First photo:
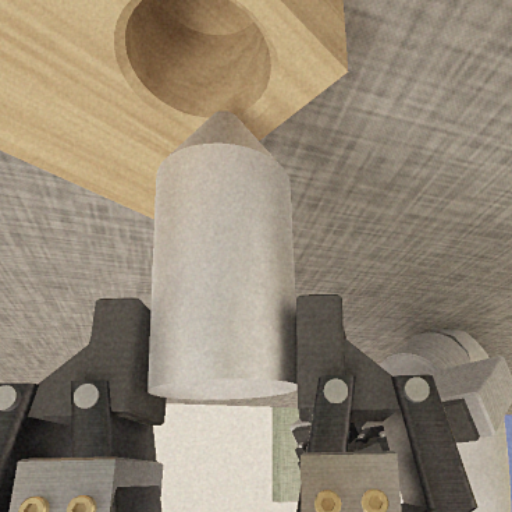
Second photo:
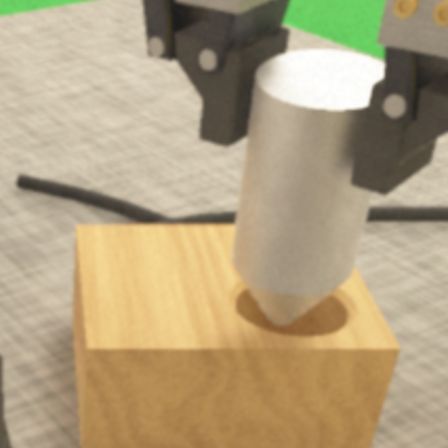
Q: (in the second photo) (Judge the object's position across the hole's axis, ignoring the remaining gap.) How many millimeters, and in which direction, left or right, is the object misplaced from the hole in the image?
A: 2.3 mm, left

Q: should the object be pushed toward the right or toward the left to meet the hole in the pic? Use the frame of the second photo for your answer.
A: toward the right

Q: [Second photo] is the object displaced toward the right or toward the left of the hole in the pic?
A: toward the left

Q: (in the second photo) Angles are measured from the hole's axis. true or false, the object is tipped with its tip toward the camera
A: false

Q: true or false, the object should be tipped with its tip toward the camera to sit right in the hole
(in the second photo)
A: true

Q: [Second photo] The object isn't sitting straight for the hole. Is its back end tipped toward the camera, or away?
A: Toward

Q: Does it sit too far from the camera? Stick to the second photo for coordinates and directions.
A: No.

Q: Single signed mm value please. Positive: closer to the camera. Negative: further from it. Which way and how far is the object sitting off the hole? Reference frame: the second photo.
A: 13.1

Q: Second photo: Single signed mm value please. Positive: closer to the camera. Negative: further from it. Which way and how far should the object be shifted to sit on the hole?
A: -13.1
